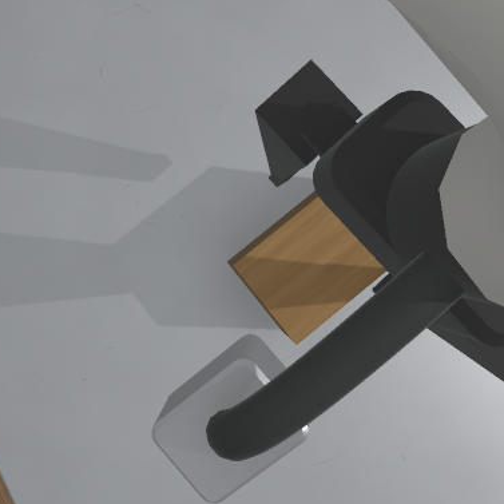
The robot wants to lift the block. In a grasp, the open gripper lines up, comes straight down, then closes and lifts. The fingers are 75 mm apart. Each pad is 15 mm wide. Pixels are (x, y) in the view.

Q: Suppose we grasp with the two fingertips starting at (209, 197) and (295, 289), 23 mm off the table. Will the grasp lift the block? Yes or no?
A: No
